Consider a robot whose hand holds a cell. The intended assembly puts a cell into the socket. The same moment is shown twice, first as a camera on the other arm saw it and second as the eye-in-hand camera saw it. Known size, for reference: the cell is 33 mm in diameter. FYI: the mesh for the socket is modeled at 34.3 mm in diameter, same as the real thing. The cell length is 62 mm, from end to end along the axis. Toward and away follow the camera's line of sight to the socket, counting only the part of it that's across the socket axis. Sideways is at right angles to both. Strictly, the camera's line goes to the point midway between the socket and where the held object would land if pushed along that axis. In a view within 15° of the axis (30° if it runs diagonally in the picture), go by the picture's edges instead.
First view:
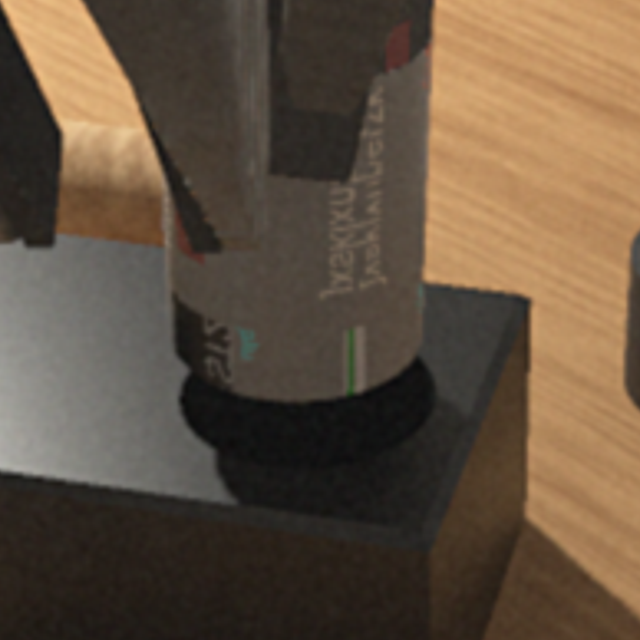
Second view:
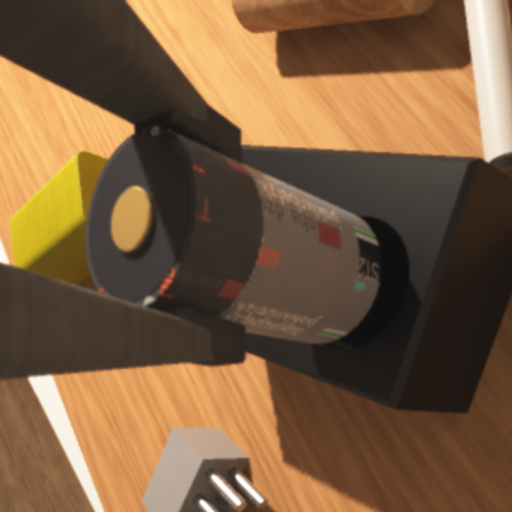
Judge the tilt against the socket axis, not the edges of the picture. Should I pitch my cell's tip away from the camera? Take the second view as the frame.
No.

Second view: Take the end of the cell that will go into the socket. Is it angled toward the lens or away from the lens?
Away from the lens

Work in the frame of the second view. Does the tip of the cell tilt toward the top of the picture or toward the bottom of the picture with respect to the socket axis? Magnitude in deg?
1° down

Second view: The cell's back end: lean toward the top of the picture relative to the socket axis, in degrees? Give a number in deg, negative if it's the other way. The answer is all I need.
1

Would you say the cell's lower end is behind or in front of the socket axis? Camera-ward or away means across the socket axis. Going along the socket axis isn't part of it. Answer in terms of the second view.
Behind

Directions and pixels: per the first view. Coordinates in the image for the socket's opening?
[308, 392]

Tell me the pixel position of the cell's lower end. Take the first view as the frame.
[295, 331]

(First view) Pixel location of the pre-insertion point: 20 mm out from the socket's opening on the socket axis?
[302, 263]

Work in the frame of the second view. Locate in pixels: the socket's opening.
[350, 283]

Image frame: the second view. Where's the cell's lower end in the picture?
[323, 278]

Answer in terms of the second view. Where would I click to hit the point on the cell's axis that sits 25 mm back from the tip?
[260, 259]

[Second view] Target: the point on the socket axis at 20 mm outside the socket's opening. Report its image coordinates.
[302, 270]

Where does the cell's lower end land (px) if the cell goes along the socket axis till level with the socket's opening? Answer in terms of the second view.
[346, 284]

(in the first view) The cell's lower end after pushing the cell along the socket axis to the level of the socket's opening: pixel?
[298, 393]
